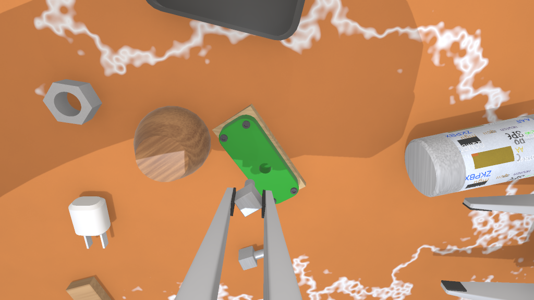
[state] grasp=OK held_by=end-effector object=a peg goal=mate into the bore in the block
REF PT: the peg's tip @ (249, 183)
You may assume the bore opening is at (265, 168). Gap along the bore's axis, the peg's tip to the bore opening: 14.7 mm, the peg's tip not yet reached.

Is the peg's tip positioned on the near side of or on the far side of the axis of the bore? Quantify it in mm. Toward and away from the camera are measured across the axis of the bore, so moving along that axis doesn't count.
5 mm to the far side

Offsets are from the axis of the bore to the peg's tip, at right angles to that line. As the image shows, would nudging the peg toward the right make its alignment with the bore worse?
No

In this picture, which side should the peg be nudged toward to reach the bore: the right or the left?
It should be nudged toward the right.

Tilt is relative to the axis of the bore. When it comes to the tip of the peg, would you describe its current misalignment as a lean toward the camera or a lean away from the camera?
Away

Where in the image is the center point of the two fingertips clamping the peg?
(249, 194)

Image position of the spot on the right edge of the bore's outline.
(271, 169)

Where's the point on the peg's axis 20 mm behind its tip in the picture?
(248, 196)

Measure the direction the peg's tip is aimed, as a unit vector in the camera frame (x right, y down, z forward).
[-0.03, -0.31, 0.95]

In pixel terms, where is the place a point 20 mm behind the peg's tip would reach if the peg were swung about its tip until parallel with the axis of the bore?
(247, 201)

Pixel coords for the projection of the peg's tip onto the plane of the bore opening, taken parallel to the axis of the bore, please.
(251, 172)

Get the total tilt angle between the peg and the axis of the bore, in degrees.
10
